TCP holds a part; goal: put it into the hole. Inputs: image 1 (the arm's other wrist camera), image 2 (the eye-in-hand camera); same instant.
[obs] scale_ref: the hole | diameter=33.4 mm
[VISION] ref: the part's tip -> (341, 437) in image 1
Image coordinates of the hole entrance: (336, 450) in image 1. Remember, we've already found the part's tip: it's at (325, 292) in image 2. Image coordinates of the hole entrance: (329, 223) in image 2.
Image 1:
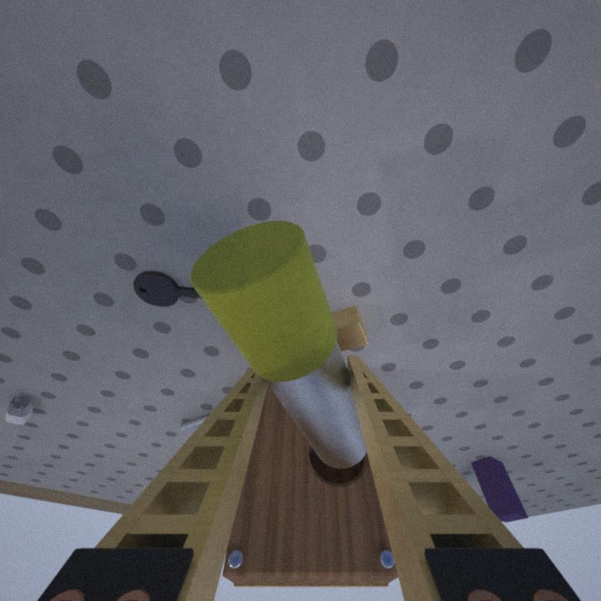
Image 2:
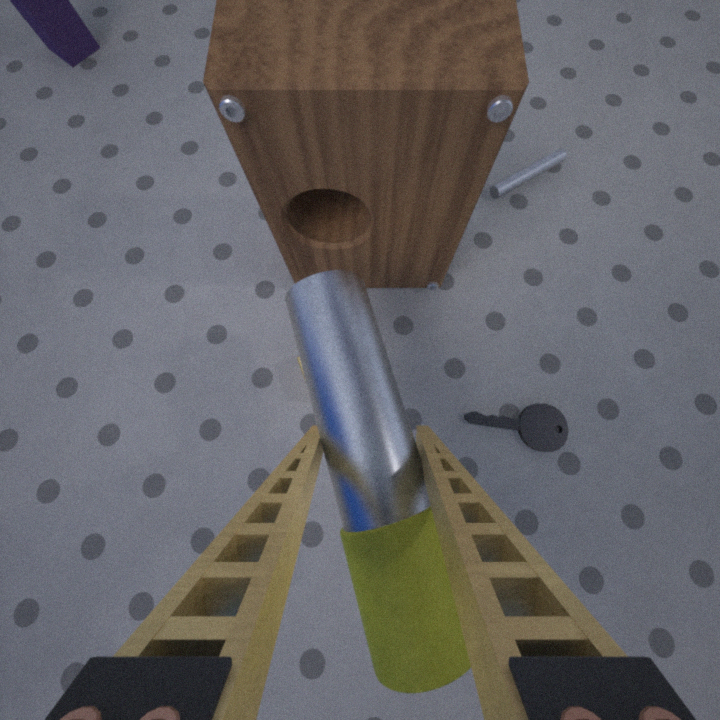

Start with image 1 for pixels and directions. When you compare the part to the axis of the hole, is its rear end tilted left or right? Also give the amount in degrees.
Left, 16 deg
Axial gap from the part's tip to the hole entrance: 33 mm
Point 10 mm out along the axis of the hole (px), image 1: (338, 443)
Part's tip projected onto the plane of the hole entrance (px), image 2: (328, 212)
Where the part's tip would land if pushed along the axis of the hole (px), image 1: (336, 462)
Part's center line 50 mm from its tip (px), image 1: (313, 383)
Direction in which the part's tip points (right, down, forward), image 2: [-0.29, -0.93, 0.25]
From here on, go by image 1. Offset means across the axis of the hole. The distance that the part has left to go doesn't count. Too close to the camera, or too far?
Too close.
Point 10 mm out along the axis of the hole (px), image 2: (328, 245)
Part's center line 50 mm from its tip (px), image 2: (365, 430)
